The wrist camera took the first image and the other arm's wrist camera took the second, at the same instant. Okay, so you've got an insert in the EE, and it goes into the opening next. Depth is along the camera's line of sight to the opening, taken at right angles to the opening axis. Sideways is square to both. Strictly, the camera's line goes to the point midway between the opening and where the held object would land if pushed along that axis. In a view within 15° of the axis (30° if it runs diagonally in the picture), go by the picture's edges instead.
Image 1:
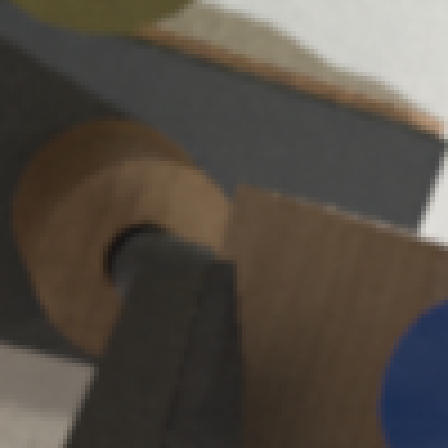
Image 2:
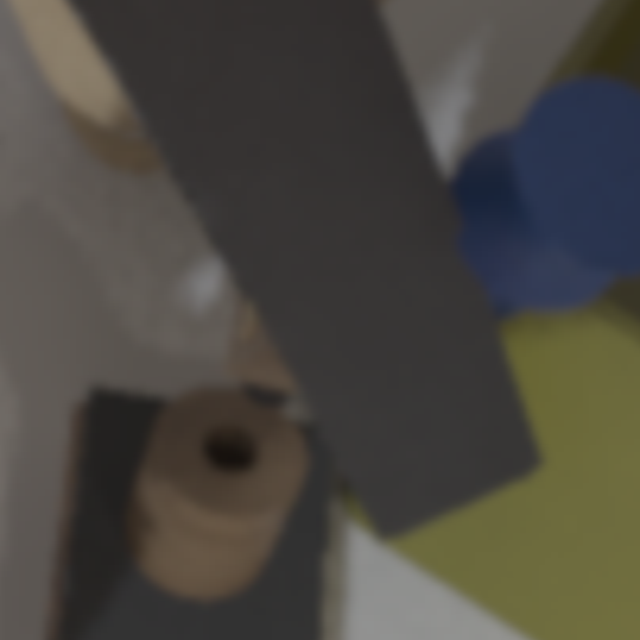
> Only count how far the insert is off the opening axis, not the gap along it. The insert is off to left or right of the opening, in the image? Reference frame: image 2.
Right
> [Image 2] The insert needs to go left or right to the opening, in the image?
Left
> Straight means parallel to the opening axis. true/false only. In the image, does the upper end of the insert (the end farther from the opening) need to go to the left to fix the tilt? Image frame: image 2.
true
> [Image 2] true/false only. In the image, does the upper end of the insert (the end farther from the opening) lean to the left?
false
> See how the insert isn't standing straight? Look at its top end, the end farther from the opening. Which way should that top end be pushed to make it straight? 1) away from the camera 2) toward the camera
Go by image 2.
1
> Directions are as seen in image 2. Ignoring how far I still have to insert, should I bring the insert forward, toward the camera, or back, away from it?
I should bring it forward.
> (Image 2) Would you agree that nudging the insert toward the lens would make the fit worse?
No
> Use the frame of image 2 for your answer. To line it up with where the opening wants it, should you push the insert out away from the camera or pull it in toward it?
Pull in
